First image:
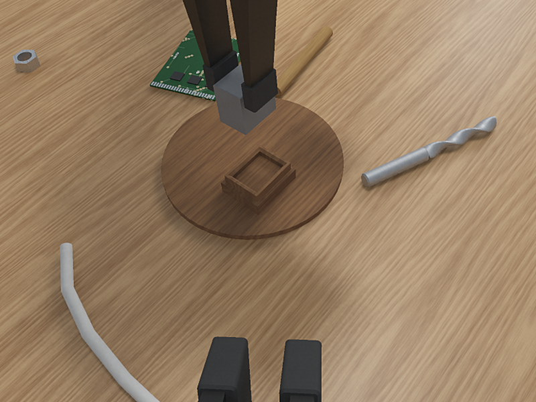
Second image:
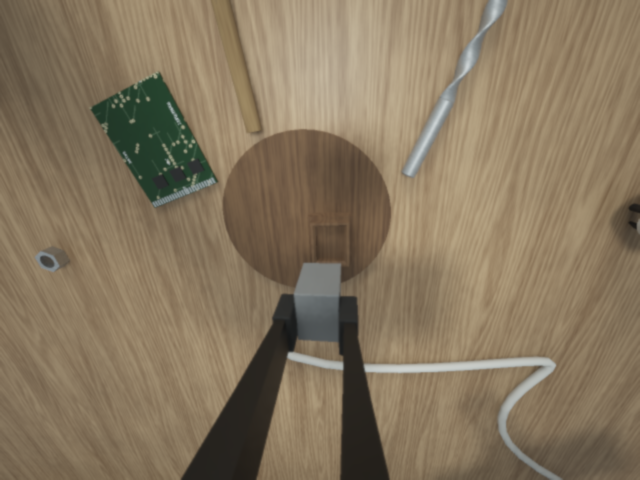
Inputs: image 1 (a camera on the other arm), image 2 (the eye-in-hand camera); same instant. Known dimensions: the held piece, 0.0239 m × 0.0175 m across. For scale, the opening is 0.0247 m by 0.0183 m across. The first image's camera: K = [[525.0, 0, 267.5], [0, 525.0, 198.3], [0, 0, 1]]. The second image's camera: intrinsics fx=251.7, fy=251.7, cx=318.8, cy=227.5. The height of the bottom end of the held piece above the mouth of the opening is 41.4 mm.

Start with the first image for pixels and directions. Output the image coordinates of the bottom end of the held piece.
x=248, y=115

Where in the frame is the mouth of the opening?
x=257, y=169

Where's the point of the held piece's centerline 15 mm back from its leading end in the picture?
x=245, y=92

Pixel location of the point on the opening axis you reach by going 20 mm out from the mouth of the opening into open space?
x=255, y=145

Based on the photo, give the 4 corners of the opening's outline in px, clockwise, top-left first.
x=231, y=174, x=259, y=149, x=283, y=163, x=255, y=190

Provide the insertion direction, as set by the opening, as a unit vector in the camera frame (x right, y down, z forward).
[0.05, 0.60, 0.80]

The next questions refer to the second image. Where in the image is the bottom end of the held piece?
x=323, y=284

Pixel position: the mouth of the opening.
x=330, y=245

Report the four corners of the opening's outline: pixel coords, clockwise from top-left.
x=315, y=227, x=344, y=227, x=344, y=262, x=316, y=262

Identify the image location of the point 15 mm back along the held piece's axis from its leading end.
x=319, y=304

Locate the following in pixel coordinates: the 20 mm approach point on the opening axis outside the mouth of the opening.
x=329, y=261

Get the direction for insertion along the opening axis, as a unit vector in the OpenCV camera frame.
[0.06, -0.39, 0.92]

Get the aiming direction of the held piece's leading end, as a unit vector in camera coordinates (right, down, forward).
[0.11, -0.38, 0.92]

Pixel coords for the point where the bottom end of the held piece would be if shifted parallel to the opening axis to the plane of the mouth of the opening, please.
x=325, y=245

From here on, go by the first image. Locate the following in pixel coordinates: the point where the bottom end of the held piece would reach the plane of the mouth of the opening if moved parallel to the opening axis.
x=253, y=167

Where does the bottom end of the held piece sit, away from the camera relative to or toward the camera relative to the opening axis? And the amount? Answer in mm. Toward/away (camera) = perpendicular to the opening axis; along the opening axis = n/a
Away, 1.7 mm

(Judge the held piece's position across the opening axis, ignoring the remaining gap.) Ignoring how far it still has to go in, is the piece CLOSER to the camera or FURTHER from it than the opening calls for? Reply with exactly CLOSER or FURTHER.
FURTHER

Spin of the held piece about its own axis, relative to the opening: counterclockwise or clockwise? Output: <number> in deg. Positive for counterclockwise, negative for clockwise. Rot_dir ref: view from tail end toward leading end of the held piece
0

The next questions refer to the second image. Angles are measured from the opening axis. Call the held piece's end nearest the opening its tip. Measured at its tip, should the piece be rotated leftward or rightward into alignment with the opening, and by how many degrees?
Leftward, 3°

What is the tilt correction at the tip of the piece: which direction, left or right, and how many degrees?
Left, 3°
